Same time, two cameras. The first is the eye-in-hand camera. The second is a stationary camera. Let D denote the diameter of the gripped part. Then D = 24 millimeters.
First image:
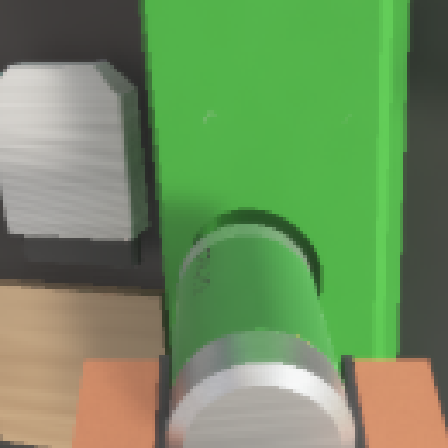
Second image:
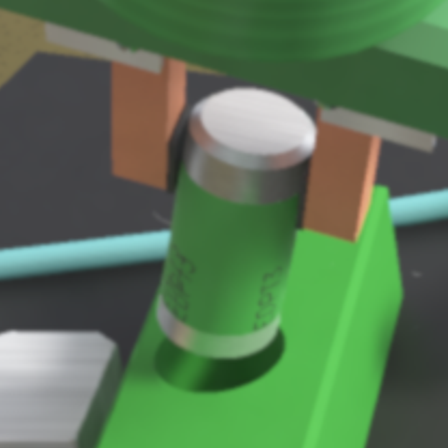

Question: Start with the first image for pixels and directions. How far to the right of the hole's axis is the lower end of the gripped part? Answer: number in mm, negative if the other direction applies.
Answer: -0.1
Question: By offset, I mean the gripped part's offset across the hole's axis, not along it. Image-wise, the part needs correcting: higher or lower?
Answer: Lower
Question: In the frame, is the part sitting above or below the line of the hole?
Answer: Above
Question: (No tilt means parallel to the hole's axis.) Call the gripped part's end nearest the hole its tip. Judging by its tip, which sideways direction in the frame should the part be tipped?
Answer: Right
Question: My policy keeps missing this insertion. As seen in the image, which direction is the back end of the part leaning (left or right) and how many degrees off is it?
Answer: Right, 17 degrees
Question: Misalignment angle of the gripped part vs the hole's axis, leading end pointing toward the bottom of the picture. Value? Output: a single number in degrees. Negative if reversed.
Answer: 0
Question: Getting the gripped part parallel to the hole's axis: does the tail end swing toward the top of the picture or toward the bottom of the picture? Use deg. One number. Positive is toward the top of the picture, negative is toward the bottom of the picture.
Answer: 0
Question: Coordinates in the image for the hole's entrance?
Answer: (253, 275)
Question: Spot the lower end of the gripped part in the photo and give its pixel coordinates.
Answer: (244, 281)
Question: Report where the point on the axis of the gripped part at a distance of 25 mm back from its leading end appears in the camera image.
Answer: (251, 347)
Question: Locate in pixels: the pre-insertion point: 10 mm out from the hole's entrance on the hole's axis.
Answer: (239, 296)
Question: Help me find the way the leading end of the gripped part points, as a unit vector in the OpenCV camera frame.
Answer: [0.00, -0.44, 0.90]
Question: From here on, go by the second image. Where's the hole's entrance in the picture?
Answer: (220, 351)
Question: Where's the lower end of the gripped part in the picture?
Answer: (216, 323)
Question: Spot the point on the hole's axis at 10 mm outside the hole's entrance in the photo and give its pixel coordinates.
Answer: (212, 312)
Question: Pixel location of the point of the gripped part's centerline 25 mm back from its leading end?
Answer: (234, 230)
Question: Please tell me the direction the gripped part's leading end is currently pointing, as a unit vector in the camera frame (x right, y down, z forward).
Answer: [-0.28, 0.77, 0.57]
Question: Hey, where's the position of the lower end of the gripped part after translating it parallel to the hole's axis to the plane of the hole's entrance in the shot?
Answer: (221, 347)
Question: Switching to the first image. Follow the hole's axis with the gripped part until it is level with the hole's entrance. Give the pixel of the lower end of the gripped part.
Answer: (252, 269)
